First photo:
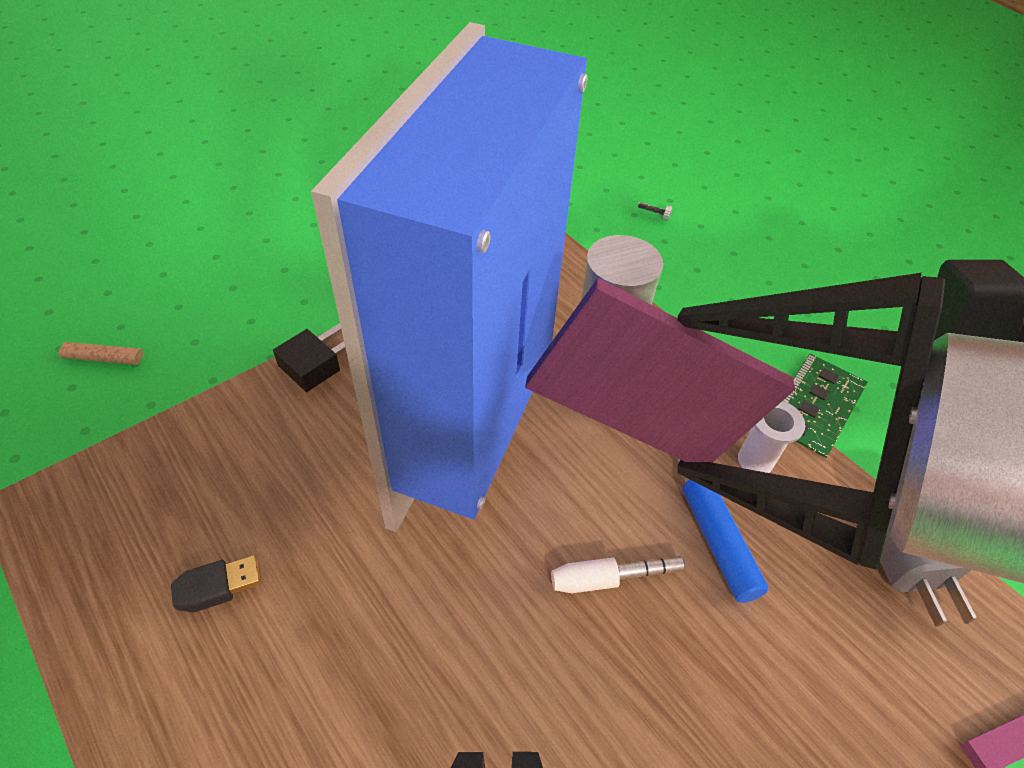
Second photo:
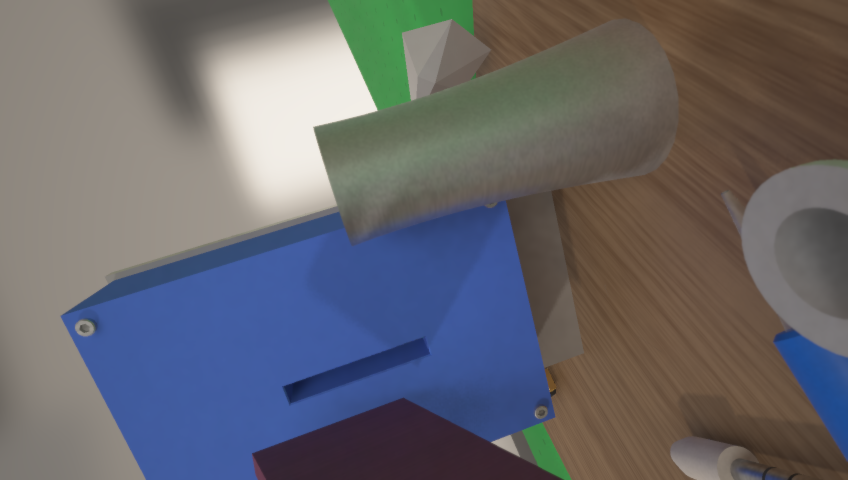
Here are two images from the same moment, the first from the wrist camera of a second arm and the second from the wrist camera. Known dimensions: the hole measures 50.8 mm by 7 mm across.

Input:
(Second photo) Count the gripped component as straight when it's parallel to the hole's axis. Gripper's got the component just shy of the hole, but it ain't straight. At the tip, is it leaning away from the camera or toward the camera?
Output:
Away
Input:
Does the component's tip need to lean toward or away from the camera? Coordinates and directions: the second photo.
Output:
It needs to lean toward the camera.
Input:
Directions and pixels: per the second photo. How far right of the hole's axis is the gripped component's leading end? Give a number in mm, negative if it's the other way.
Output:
-9.0
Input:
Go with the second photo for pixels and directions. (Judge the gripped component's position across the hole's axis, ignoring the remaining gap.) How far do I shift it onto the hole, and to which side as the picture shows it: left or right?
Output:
9.0 mm to the right
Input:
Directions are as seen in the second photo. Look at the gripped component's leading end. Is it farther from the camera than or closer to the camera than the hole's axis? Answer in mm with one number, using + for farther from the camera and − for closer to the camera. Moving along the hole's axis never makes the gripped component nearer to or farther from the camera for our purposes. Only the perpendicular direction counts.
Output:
12.1
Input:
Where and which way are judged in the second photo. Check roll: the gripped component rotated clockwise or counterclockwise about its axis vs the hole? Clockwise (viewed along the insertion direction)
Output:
Clockwise
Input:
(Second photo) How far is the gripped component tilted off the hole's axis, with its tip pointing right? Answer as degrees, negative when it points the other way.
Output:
-19.8
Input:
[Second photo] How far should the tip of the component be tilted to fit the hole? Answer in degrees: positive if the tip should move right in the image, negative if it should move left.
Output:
+19.8°
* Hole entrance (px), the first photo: [522, 327]
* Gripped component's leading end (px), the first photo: [559, 335]
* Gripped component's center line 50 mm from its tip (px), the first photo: [682, 395]
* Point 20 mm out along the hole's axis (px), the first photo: [574, 343]
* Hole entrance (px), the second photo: [358, 370]
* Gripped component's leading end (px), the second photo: [335, 432]
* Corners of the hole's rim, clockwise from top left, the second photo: [283, 386], [425, 337], [430, 354], [290, 404]
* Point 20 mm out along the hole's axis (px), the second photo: [362, 401]
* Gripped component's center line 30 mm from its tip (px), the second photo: [374, 467]
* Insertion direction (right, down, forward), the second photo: [-0.19, -0.21, 0.96]
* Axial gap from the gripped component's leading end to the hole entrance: 16.0 mm
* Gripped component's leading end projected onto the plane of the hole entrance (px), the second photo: [334, 404]
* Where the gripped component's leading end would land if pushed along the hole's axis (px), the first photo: [515, 322]
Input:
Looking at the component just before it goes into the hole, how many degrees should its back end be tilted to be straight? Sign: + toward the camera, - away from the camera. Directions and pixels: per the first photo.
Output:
+22.5°
